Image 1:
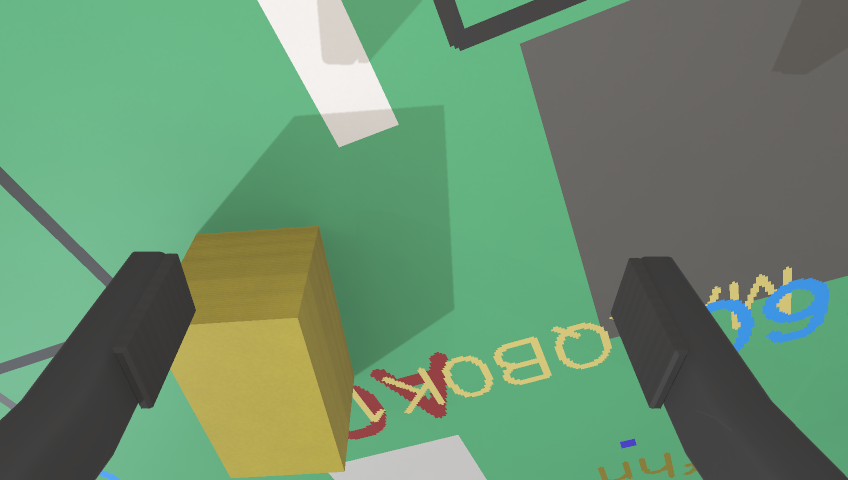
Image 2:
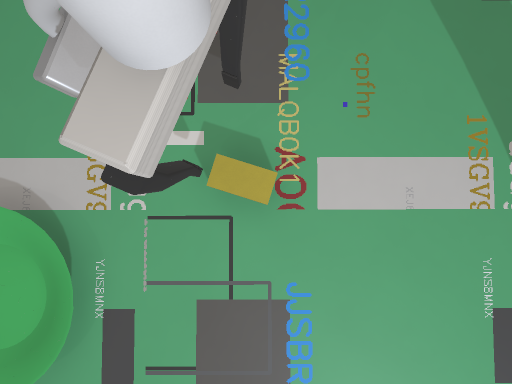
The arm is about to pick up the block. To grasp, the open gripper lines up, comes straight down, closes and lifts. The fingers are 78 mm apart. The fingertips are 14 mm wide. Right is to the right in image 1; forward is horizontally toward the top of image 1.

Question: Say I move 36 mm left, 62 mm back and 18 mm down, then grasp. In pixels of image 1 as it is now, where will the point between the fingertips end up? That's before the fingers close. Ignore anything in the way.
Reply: [281, 408]

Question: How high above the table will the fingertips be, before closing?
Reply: 16 mm

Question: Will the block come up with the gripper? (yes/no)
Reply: yes

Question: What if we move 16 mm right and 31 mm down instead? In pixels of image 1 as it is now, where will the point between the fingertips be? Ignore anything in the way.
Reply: [476, 190]
